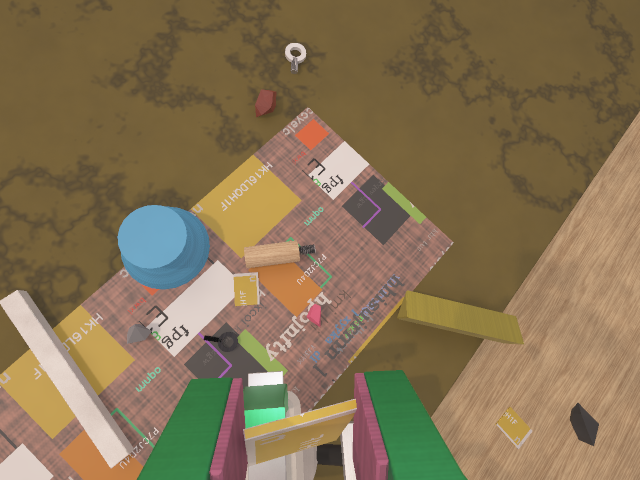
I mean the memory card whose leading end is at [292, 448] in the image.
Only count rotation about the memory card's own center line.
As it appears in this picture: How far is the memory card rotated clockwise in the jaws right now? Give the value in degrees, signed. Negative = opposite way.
-13
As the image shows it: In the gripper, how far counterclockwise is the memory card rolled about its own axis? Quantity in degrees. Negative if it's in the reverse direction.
13
